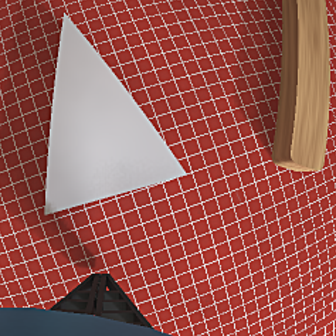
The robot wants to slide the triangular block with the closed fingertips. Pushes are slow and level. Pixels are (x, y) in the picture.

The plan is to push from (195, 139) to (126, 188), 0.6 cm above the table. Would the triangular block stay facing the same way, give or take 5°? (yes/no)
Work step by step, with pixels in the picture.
In the picture, it goes mostly left.
The center of mass is at (97, 130).
The push's line passes below the center of mass.
Pushing left, below the center of mass, turns it clockwise.
Answer: no
